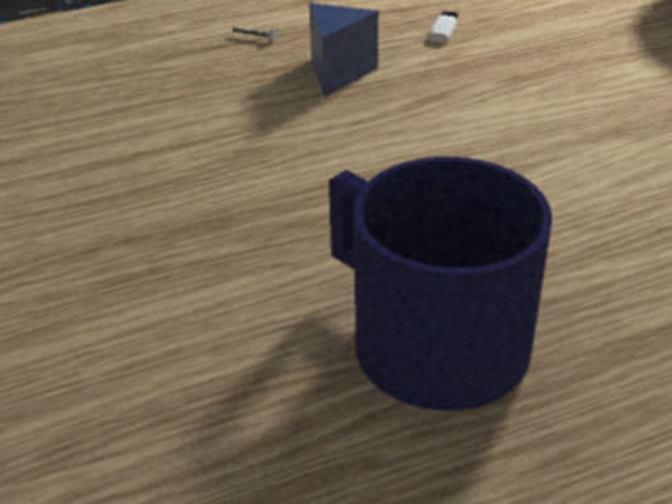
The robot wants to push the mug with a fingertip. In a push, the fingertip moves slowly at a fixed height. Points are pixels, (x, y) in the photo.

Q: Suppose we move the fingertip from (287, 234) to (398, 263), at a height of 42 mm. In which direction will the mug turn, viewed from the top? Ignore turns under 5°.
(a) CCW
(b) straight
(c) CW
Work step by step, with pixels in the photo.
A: In the photo, it goes mostly right.
The center of mass is at (436, 287). Projected to the push's height, it's at (437, 272).
The push's line passes through the center of mass.
Pushing right, through the center of mass, slides it with almost no turn.
Answer: b
